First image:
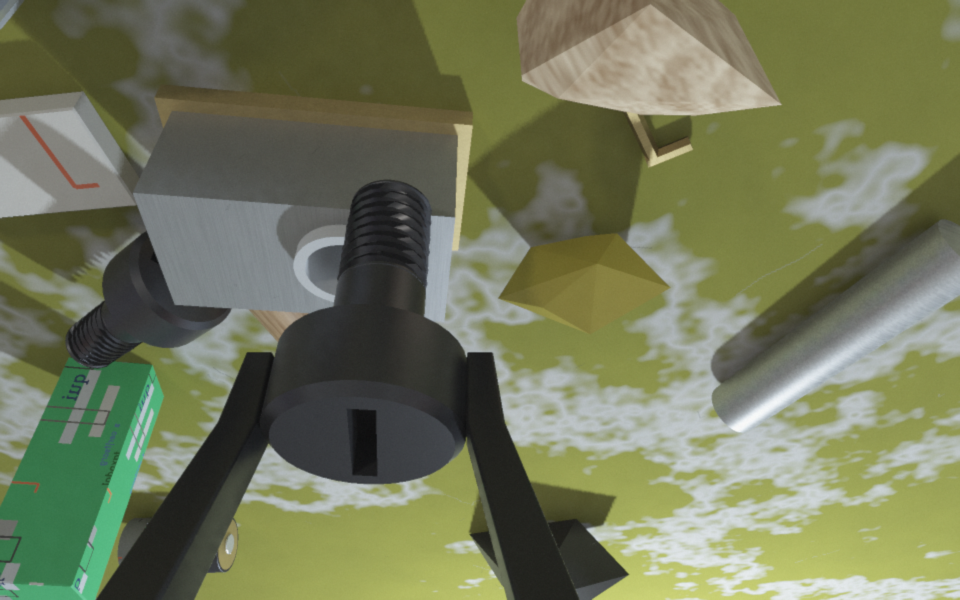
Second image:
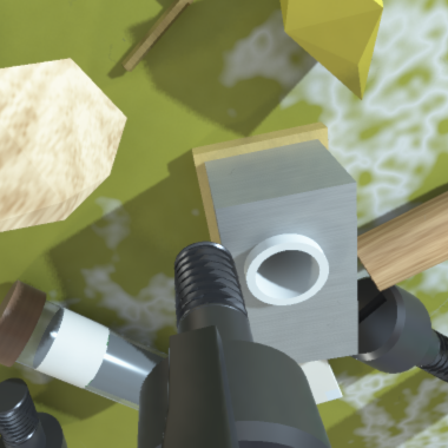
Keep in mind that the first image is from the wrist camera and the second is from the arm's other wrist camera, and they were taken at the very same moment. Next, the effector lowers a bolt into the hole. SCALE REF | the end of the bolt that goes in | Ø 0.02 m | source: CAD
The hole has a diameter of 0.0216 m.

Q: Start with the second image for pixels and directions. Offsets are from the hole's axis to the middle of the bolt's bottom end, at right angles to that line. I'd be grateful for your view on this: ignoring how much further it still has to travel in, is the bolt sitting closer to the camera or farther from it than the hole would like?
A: closer
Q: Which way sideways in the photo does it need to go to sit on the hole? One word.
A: right
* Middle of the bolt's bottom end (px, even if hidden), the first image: (391, 208)
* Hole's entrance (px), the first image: (345, 272)
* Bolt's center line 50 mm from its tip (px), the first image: (370, 383)
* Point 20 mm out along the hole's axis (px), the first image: (335, 331)
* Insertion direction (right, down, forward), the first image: [0.00, -0.77, 0.64]
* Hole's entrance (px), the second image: (287, 275)
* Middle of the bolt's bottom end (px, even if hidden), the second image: (203, 263)
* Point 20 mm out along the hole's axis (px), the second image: (306, 322)
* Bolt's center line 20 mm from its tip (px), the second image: (210, 311)
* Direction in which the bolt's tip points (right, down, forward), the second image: [-0.01, -0.45, 0.89]
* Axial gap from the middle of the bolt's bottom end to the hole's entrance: 1.6 mm
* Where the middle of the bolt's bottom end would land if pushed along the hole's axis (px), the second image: (203, 260)
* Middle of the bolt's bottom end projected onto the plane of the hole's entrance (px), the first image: (392, 204)
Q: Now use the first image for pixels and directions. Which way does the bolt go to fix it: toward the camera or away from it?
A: Away from the camera, 27.9 mm.
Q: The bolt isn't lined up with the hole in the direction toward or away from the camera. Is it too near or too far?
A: Too near
